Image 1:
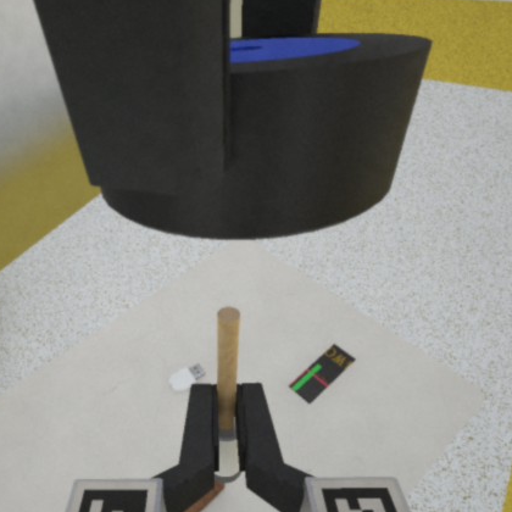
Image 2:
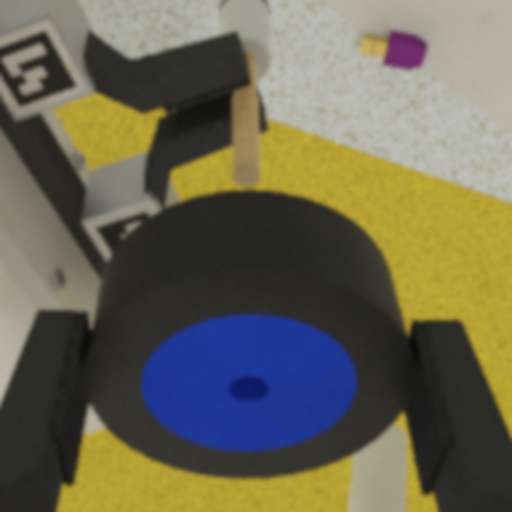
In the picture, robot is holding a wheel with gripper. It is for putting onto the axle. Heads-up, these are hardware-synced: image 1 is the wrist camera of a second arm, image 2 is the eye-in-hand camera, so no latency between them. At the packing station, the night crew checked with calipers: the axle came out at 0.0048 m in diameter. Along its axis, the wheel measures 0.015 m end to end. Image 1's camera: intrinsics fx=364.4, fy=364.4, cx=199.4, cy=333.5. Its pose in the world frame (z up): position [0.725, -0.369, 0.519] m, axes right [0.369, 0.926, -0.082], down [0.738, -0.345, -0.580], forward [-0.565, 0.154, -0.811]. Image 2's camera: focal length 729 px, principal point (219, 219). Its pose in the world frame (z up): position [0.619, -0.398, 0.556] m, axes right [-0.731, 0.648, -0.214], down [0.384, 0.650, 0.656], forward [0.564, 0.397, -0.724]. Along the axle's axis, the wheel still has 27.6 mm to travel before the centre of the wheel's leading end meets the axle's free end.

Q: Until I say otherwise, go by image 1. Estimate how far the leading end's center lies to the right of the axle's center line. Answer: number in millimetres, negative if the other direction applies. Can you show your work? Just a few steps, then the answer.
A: Leading end at (240, 176), axle at (228, 314)
Gap along the axis ≈ 27.6 mm
Pushed straight on, it lands at (234, 316)
Its miss has a component of 6.2 px right
Scale that way ≈ 4.95 px/mm
Offset = 6.2 / 4.95 = 1.3 mm
Final answer: 1.3
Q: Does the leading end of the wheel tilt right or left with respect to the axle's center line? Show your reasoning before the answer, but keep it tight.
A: Leading end at (240, 176)
10 mm back along its center line: (241, 98)
If it were straight, that would be at (243, 99)
The difference has a component of 2.1 px left
At about 7.65 px/mm, that's 2.1 / 7.65 = 0.3 mm
Its rear end leans asin(0.3 / 10) = 2° that way, so its leading end points right
Final answer: right
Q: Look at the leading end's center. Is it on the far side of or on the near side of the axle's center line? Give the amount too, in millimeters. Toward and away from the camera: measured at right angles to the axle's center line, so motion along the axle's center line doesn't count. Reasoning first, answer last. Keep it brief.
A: Image 1: leading end at (240, 176), axle at (228, 314)
Image 2: leading end at (245, 302), axle at (246, 175)
Let g be the gap along the axis, d the offset away from image 1's camera, and s the offset to the right in image 1
s ≈ 1.3 mm
In image 1 it looks 20.6 mm out along the axis: 0.76 g + 0.65 d - 0.01 s = 20.6
In image 2 it looks -0.4 mm across the axis (right is positive): 0.97 d + 0.23 s = -0.4
Solving: g = 27.7 mm, d = -0.7 mm
Final answer: near side, 0.7 mm
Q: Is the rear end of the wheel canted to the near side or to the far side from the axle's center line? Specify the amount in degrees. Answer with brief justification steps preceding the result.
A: If it were straight, the wheel would be seen about 70° from end-on
It's seen about 71° from end-on
Its rear end leans 71 - 70 = 1° to the far side, so its leading end points to the near side
Final answer: far side, 1 deg
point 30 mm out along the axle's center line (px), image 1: (232, 158)
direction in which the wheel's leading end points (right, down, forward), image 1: [0.06, 0.74, 0.67]
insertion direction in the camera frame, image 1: [0.03, 0.73, 0.69]
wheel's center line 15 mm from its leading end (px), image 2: (248, 387)
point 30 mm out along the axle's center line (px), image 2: (248, 308)
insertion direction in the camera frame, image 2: [0.02, -0.66, 0.76]
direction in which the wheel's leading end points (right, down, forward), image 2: [0.00, -0.63, 0.78]
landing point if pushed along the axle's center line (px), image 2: (244, 182)
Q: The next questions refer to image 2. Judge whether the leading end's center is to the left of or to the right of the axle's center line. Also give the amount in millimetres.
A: left, 0.4 mm
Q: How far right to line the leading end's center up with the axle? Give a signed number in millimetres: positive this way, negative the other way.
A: 0.4
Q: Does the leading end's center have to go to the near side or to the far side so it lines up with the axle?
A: near side
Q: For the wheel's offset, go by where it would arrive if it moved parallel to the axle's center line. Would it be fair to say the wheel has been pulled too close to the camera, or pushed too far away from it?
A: pushed
